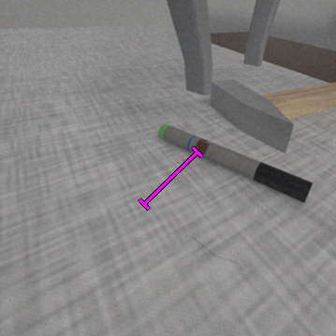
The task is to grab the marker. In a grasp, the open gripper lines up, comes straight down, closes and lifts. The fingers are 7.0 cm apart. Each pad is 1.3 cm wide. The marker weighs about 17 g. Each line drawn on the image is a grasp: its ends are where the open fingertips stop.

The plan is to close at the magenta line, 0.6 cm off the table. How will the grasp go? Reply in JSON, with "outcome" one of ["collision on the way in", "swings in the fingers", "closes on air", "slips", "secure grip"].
{"outcome": "collision on the way in"}
